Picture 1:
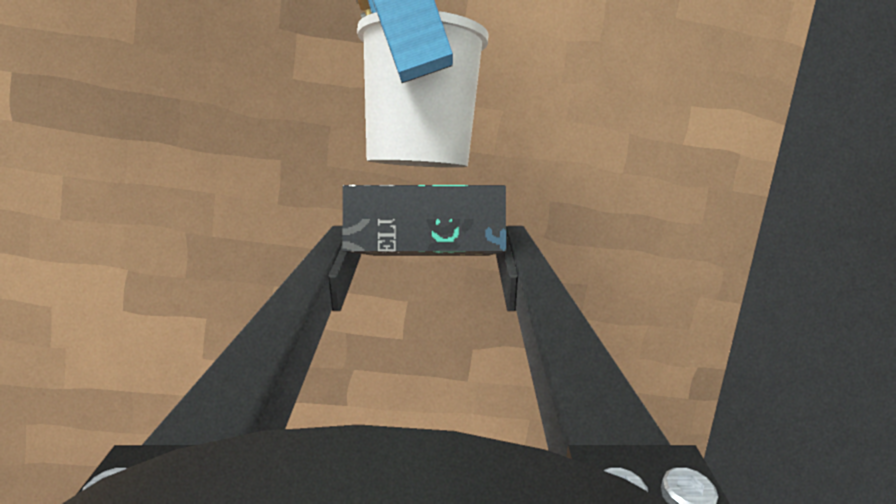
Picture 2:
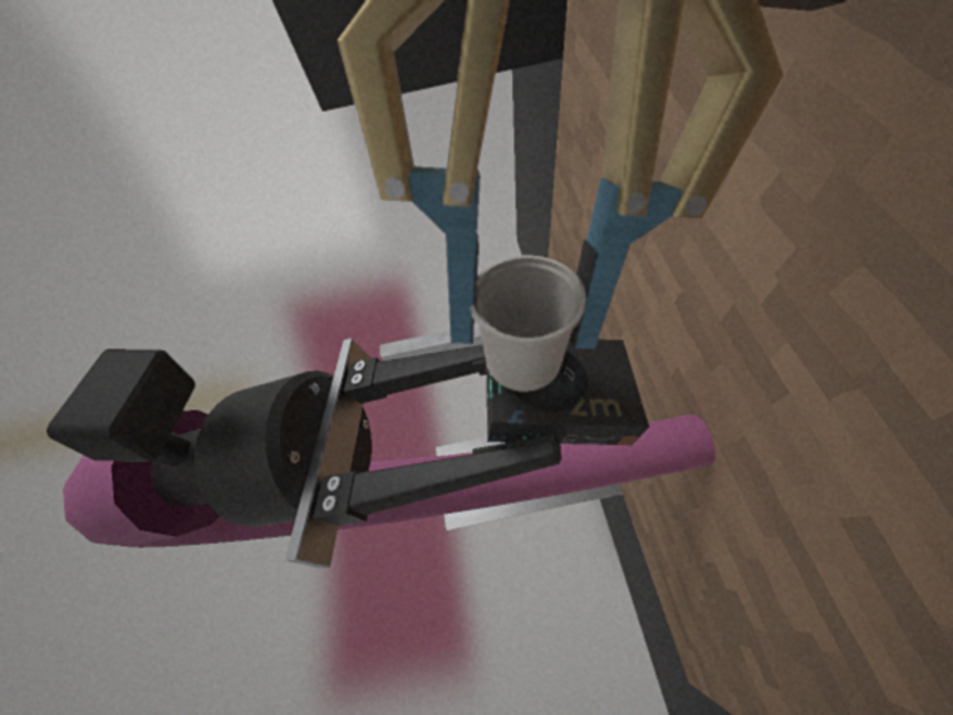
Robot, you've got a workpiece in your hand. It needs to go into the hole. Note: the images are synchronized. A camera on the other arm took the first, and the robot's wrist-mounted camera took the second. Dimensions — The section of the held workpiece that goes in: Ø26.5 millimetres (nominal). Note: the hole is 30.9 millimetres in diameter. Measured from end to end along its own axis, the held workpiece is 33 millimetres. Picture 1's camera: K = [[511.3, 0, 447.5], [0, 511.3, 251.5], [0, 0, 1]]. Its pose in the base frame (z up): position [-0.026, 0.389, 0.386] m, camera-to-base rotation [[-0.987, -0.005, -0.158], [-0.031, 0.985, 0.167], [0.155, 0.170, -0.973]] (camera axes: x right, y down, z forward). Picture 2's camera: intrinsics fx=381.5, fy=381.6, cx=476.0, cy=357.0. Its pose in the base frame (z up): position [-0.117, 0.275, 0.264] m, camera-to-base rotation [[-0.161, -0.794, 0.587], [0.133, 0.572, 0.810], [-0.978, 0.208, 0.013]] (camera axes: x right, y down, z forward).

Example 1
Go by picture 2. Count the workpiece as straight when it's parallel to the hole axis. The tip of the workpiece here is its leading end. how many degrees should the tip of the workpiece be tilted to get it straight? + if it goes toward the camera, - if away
+6°
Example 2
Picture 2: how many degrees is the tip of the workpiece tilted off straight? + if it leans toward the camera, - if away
-6°
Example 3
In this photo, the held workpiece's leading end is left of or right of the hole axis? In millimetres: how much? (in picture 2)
10.1 mm left
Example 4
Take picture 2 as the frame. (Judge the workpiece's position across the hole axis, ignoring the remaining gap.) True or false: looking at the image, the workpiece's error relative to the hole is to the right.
False
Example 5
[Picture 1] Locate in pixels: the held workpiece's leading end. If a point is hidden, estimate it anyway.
x=417, y=163
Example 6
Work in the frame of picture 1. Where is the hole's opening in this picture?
x=426, y=197
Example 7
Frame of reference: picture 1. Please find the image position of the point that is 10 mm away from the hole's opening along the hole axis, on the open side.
x=426, y=161
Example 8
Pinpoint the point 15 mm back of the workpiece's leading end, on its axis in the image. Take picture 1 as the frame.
x=420, y=105
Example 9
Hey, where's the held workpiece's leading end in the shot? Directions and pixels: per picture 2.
x=523, y=358
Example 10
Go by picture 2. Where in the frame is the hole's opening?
x=547, y=375
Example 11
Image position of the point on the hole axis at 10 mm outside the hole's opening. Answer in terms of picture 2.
x=553, y=359
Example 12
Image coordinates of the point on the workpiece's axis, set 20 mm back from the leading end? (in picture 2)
x=525, y=323
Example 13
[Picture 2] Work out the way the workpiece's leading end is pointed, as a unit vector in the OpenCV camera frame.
[0.07, 0.56, 0.83]
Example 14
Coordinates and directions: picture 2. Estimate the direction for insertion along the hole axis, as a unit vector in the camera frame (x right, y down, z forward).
[-0.06, 0.60, 0.80]
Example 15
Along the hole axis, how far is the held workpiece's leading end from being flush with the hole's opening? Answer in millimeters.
7.4 mm
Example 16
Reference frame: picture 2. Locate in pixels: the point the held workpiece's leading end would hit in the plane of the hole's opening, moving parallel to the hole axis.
x=520, y=370
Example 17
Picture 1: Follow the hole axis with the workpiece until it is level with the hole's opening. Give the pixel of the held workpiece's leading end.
x=417, y=191
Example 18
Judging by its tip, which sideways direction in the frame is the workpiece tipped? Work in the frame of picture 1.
Left
